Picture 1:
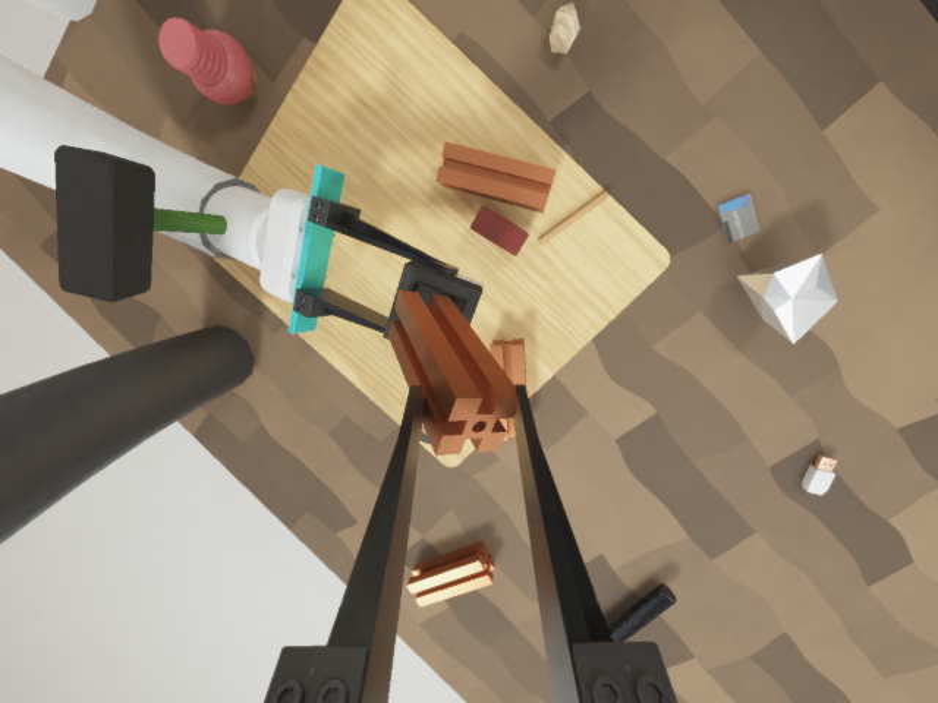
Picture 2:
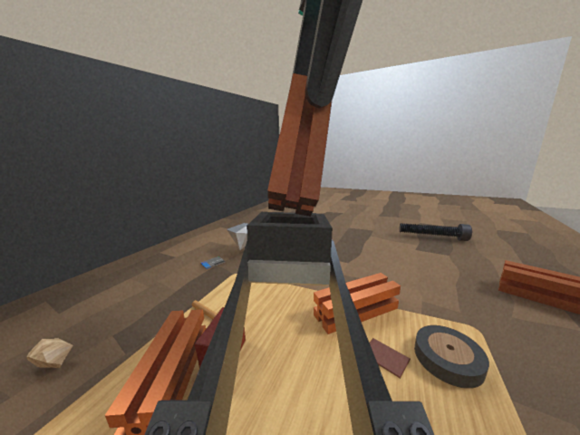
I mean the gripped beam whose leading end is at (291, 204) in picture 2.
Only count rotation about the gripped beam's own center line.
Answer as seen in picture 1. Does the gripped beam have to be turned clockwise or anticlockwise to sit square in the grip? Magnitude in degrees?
Anticlockwise, 18.8 degrees

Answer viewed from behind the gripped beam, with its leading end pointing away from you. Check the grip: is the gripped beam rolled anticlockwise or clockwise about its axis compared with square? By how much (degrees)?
Clockwise, 18.8 degrees
